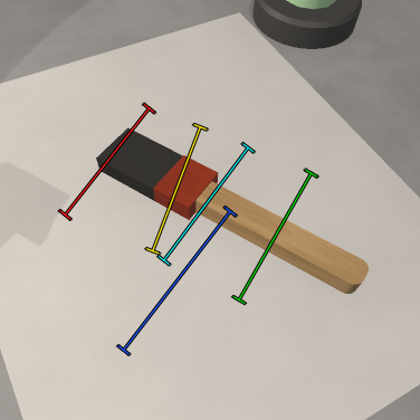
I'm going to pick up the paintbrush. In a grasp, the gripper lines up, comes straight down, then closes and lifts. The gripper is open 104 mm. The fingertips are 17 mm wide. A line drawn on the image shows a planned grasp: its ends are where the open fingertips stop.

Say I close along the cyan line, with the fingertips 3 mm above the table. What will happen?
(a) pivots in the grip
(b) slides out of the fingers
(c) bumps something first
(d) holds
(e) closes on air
d
